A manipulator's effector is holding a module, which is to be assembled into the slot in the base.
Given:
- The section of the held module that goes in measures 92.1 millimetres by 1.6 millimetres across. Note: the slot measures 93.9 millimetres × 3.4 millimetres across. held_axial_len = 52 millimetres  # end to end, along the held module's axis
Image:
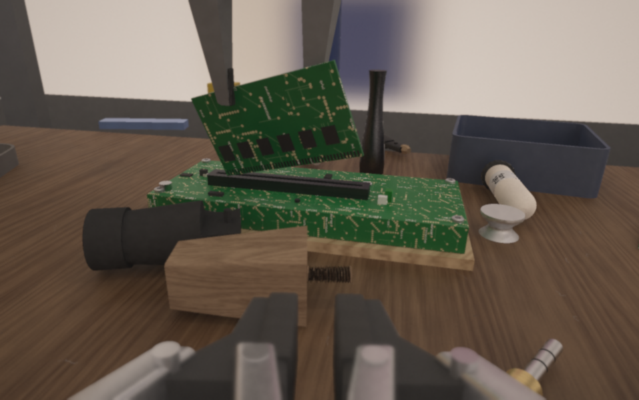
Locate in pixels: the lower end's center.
[290, 166]
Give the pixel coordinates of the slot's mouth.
[287, 178]
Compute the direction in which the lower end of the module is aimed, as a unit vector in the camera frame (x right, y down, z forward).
[0.32, 0.84, 0.44]
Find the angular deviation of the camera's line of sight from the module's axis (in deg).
69°
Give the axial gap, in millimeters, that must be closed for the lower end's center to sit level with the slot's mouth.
13 mm
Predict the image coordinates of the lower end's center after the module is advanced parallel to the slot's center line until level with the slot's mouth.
[290, 187]
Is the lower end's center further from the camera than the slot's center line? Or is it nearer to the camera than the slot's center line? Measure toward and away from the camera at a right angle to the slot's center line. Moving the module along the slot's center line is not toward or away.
nearer
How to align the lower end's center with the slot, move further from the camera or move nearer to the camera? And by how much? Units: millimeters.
further, 16 mm
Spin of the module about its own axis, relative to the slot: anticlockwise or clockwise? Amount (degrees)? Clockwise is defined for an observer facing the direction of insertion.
clockwise, 10°
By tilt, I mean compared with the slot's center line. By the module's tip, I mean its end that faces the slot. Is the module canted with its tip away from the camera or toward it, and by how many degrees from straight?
Tip away from the camera, 5°
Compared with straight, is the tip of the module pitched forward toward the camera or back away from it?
The tip is pitched back away from the camera.
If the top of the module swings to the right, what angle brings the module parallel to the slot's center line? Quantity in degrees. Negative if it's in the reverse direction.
20
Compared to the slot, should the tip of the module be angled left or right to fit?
Left.
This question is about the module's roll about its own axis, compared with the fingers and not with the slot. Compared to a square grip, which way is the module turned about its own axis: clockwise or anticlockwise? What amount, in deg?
clockwise, 9°
